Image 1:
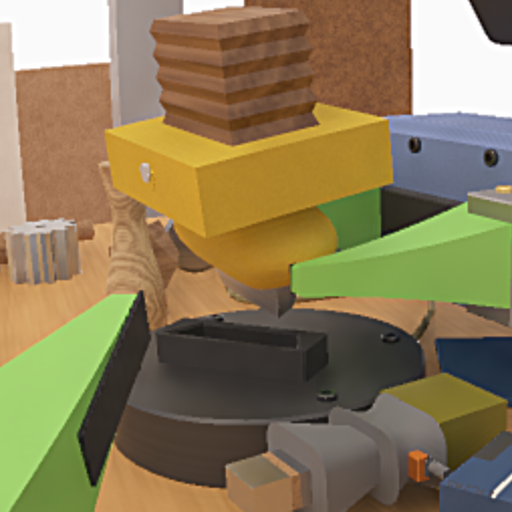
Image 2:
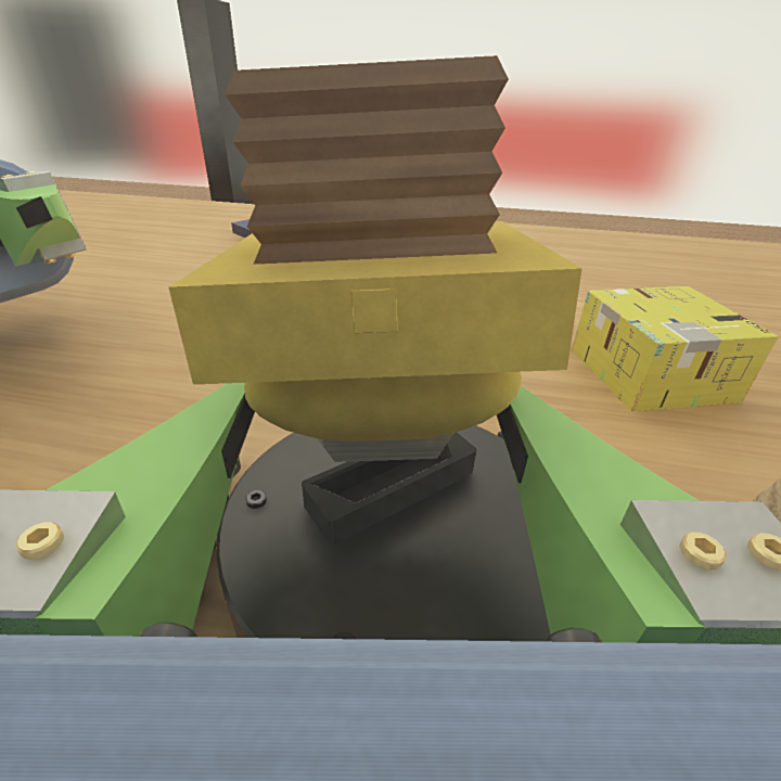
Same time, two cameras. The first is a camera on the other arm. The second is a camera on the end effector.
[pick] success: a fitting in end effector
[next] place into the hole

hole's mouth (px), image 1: (239, 333)
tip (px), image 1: (260, 297)
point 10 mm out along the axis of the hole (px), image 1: (237, 296)
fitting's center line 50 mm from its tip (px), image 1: (234, 107)
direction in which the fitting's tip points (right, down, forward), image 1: [0.07, 0.90, 0.43]
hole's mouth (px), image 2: (393, 465)
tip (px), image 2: (385, 452)
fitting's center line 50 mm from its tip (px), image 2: (374, 224)
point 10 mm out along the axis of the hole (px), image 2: (394, 434)
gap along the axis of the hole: 9 mm
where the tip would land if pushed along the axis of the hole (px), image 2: (384, 480)
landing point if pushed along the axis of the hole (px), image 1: (262, 331)
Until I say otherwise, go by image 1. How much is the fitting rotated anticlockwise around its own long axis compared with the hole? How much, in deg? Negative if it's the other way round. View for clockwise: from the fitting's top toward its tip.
-34
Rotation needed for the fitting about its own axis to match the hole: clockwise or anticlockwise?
anticlockwise
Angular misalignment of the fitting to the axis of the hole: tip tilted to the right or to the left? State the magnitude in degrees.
right, 5 deg
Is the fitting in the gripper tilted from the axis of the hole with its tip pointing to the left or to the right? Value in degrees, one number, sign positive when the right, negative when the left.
5
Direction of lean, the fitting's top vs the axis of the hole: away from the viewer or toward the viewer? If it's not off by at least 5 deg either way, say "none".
toward
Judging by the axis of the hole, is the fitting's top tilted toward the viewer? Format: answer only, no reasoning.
yes
